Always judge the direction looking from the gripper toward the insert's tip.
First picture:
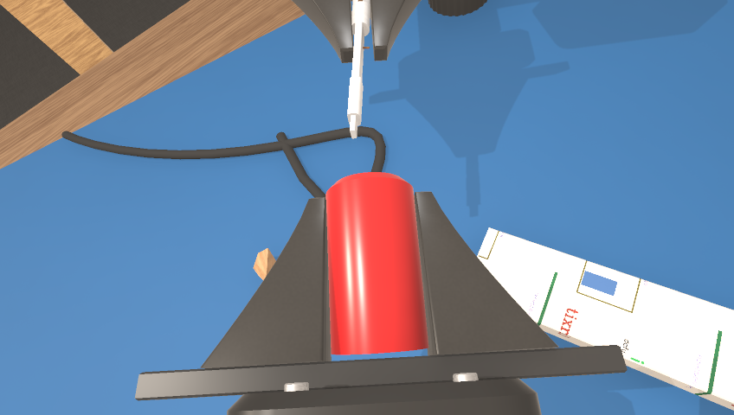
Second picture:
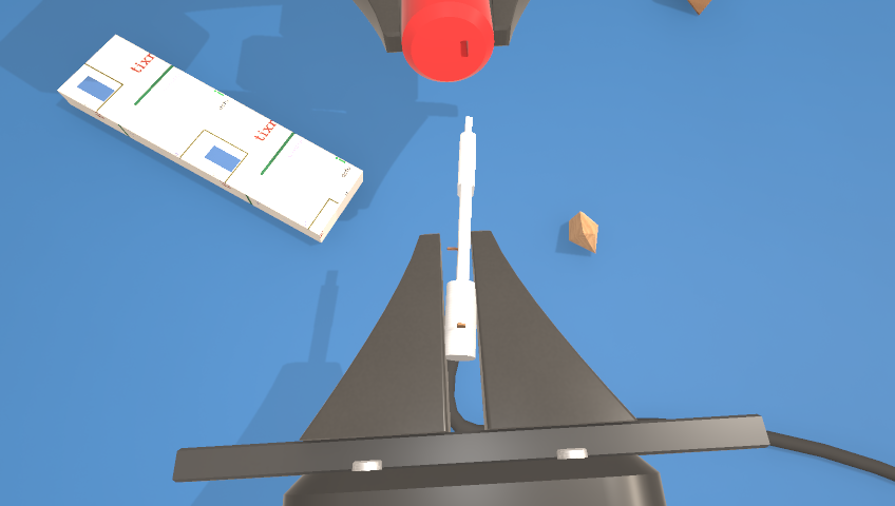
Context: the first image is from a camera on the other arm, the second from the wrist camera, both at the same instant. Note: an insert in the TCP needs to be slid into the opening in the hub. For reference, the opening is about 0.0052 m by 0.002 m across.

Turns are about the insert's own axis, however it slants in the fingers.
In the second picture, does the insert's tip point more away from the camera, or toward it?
away
